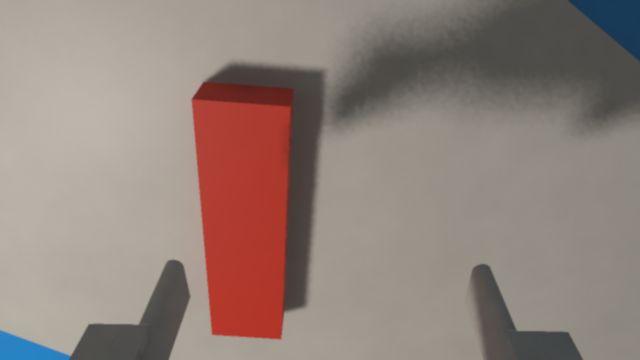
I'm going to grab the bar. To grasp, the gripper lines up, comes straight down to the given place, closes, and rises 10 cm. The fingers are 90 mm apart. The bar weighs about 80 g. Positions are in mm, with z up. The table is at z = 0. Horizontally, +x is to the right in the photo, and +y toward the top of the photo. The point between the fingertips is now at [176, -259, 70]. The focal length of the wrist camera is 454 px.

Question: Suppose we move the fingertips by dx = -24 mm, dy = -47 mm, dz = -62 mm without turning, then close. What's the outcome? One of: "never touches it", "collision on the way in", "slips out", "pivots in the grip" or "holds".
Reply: holds

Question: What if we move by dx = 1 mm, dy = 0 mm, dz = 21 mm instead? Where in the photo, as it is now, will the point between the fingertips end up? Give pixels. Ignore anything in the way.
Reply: [331, 337]

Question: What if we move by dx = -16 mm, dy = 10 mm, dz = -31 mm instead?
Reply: [283, 199]
